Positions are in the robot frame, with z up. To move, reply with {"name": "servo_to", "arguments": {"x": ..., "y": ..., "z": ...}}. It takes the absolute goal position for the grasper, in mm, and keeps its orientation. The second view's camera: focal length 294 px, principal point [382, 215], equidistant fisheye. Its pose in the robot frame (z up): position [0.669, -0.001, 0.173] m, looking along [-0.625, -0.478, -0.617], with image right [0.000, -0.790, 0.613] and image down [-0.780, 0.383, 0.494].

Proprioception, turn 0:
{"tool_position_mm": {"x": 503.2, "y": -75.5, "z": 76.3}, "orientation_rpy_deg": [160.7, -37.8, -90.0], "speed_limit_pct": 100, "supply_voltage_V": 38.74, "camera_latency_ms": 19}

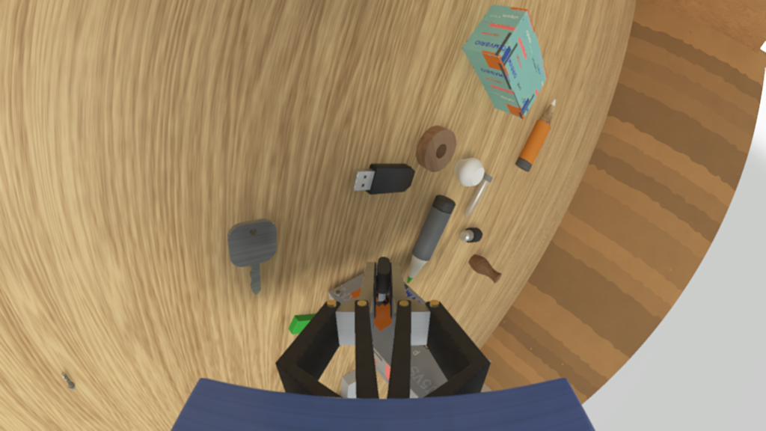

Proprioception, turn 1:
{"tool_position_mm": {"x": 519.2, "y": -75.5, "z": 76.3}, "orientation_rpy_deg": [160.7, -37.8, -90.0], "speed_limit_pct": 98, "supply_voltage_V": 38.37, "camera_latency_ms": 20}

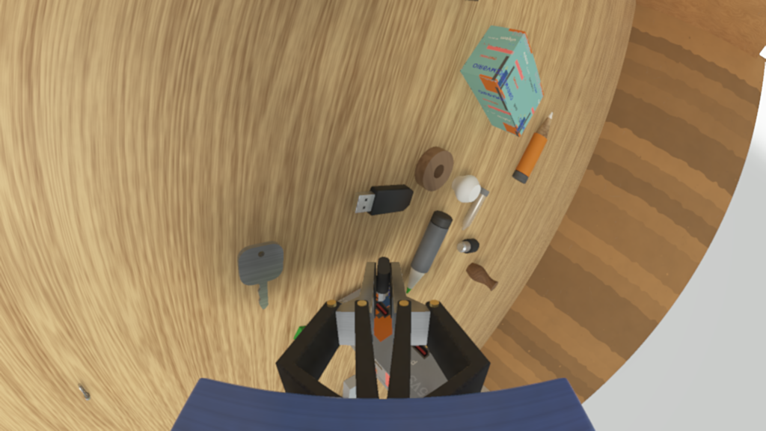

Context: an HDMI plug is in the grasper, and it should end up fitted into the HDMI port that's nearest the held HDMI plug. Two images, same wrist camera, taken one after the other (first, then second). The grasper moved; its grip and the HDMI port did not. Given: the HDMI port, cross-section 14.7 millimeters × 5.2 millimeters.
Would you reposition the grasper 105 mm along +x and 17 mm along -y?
{"name": "servo_to", "arguments": {"x": 624.2, "y": -92.5, "z": 76.3}}
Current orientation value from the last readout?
[160.7, -37.8, -90.0]
